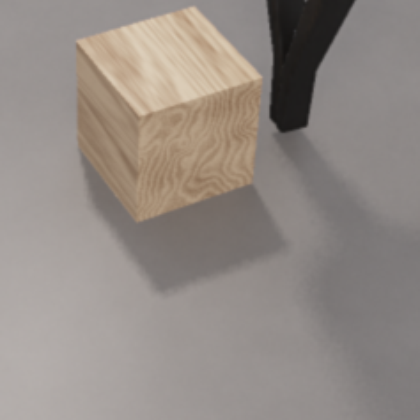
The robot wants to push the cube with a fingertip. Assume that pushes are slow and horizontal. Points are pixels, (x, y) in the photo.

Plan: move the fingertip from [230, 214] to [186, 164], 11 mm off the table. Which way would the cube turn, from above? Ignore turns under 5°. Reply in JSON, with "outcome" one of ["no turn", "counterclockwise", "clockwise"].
{"outcome": "no turn"}
